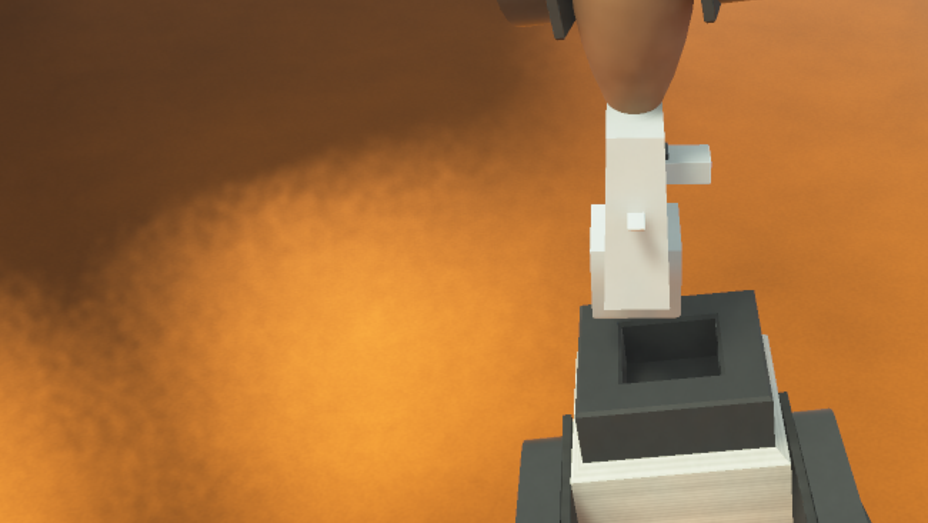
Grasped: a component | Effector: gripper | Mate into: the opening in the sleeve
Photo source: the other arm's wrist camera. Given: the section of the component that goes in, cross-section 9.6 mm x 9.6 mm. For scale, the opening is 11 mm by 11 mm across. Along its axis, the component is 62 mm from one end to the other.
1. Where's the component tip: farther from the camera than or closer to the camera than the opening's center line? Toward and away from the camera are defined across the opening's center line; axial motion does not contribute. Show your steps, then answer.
Tip at [636, 293], opening at [669, 347]
Gap along the axis ≈ 5.8 mm
Pushed straight in, it lands at [641, 335]
Its miss has a component of 15.3 px farther from the camera
Scale that way ≈ 5.13 px/mm
Offset = 15.3 / 5.13 = 3.0 mm
Answer: farther

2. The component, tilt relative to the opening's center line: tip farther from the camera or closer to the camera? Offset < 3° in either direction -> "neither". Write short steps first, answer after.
Tip at [636, 293]
30 mm back along its center line: [633, 39]
If it were straight, that would be at [604, 38]
The difference has a component of 3.7 px closer to the camera
At about 3.86 px/mm, that's 3.7 / 3.86 = 1.0 mm
Its tail end leans asin(1.0 / 30) = 2° that way, so its tip points farther from the camera
Answer: neither

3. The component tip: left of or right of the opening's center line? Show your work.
Tip at [636, 293], opening at [669, 347]
Gap along the axis ≈ 5.8 mm
Pushed straight in, it lands at [641, 335]
Its miss has a component of 27.1 px left
Scale that way ≈ 8.74 px/mm
Offset = 27.1 / 8.74 = 3.1 mm
Answer: left
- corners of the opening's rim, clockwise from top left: [621, 324], [714, 315], [721, 372], [621, 381]
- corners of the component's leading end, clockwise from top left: [595, 271], [675, 270], [678, 317], [594, 318]
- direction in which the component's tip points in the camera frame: [0.01, 0.79, 0.61]
